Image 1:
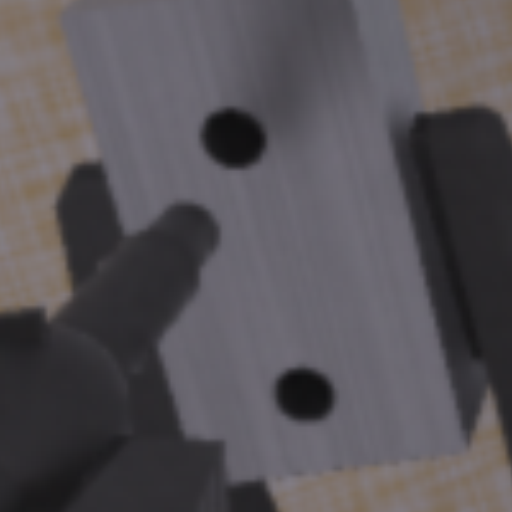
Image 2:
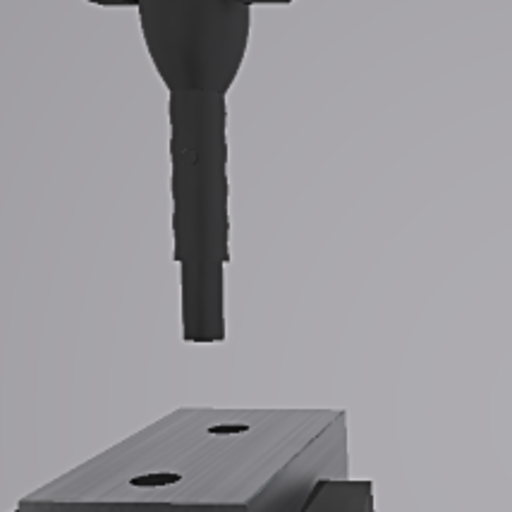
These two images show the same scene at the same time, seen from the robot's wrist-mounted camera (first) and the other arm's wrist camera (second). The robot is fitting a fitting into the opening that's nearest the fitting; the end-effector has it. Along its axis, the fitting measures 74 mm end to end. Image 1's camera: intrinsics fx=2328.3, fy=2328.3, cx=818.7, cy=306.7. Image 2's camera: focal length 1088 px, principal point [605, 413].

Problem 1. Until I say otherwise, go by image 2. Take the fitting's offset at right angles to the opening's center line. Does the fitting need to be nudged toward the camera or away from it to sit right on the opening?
Away from it
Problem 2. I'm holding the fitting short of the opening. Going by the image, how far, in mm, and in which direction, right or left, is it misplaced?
2.5 mm, left
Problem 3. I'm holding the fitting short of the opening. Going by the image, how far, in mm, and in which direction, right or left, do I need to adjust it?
2.5 mm, right
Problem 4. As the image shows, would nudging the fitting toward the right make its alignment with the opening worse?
No
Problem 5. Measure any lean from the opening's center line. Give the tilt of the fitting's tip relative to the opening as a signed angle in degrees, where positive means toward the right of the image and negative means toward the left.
-3°
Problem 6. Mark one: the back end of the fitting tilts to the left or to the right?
right
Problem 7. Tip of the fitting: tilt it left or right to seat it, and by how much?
Right by 3°
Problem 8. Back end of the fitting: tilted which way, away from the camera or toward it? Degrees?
Away from the camera, 4°
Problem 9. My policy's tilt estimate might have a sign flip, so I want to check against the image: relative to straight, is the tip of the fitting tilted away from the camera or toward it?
The tip is tilted toward the camera.
